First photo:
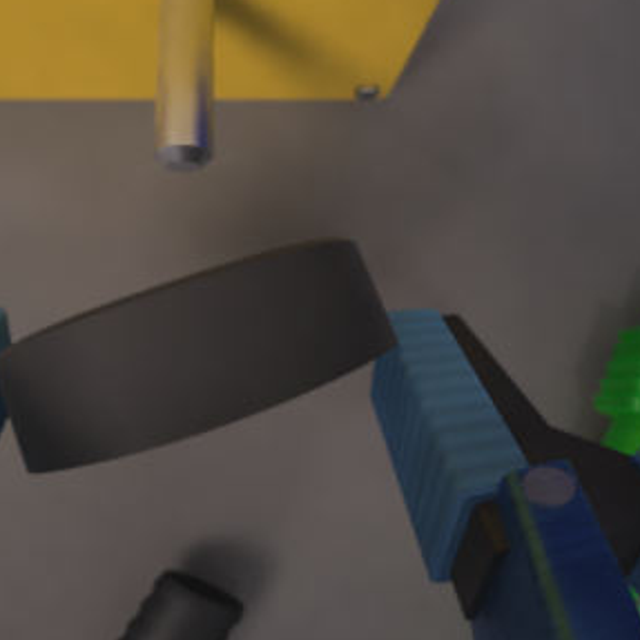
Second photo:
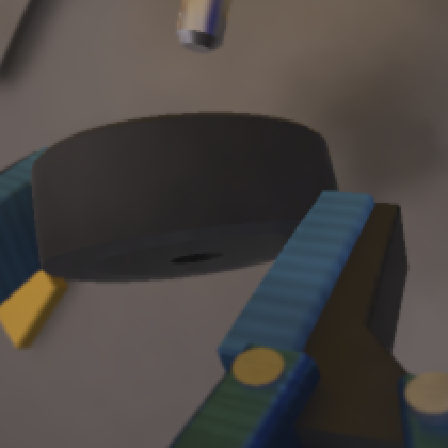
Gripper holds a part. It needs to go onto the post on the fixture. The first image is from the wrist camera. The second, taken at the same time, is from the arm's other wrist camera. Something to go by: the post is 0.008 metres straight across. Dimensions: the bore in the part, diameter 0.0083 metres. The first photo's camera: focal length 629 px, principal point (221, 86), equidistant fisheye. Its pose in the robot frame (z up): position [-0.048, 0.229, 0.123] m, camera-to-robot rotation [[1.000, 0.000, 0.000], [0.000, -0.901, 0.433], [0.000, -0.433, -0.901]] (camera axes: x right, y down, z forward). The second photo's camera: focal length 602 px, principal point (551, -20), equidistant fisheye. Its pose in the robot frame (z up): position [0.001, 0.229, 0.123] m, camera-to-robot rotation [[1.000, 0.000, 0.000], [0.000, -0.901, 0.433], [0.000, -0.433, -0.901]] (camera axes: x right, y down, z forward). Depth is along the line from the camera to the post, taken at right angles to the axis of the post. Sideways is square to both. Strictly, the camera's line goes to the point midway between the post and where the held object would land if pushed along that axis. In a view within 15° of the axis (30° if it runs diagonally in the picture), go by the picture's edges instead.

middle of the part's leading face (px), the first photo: (177, 310)
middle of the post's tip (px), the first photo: (182, 166)
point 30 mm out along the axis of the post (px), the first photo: (179, 400)
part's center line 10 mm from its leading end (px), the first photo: (204, 384)
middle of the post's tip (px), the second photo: (197, 48)
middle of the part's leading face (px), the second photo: (180, 167)
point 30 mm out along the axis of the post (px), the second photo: (169, 241)
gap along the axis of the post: 18.6 mm
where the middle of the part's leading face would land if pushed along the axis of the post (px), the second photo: (199, 51)
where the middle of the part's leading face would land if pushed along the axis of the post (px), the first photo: (180, 170)
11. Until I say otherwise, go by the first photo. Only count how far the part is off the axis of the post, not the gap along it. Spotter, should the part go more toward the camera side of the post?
Yes
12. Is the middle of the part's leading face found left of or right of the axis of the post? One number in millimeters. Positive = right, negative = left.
-0.4
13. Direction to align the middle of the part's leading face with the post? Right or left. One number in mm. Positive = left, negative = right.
-0.4
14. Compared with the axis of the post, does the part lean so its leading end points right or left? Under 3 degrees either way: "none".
left
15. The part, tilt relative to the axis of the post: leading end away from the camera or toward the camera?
away
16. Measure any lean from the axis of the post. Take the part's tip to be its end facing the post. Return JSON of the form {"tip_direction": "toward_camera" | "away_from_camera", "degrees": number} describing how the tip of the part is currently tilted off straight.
{"tip_direction": "away_from_camera", "degrees": 2}
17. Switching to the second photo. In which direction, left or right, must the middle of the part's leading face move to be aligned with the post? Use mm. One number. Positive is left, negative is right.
+0.4
